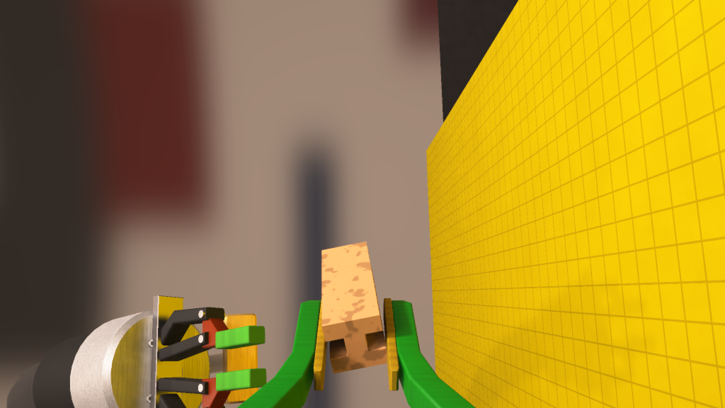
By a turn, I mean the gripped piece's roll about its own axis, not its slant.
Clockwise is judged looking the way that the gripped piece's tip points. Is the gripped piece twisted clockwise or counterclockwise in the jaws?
Counterclockwise
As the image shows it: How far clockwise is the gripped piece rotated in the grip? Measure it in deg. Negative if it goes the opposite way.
-11
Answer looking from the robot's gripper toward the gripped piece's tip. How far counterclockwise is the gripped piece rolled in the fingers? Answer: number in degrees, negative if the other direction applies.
11
